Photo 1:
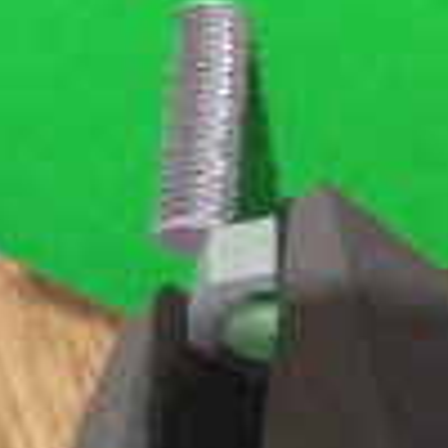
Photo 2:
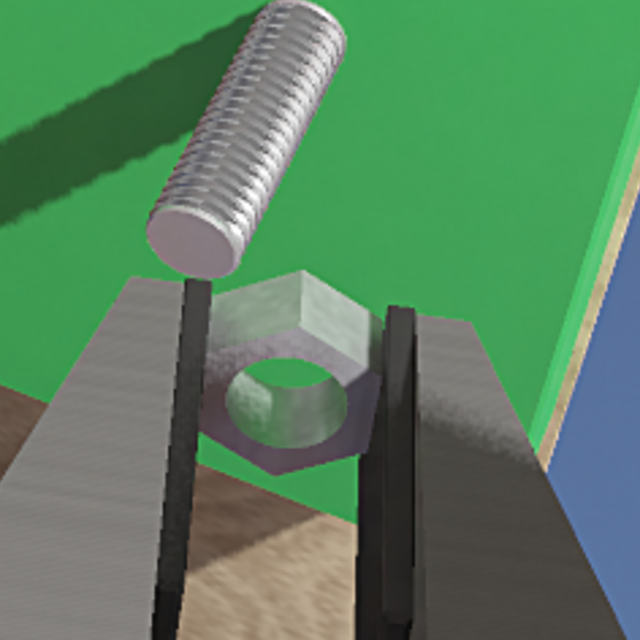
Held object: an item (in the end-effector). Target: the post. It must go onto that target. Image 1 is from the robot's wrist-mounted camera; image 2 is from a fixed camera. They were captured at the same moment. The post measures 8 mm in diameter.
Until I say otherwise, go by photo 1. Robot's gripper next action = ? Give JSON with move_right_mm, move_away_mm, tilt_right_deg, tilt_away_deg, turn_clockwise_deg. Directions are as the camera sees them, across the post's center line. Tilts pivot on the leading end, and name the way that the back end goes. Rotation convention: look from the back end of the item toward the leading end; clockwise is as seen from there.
{"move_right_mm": -7.3, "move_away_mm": 6.9, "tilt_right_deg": -3, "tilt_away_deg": 19, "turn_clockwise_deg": 0}
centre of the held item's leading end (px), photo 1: (268, 268)
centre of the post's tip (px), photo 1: (191, 241)
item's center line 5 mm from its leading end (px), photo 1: (269, 310)
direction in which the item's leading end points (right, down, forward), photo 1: [-0.01, -0.56, 0.83]
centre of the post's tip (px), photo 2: (190, 245)
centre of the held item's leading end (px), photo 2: (290, 343)
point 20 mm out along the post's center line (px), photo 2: (90, 435)
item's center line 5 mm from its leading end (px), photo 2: (287, 387)
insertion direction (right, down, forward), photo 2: [0.42, -0.64, 0.65]
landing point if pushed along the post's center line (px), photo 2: (313, 294)
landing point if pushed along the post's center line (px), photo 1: (272, 216)
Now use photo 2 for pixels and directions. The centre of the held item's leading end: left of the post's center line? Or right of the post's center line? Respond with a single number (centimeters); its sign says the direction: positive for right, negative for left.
1.00
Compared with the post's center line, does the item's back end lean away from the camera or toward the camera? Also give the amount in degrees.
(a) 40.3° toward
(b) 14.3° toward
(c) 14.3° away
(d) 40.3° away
b
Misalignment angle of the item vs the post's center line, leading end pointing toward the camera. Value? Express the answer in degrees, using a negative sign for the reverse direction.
-14.3
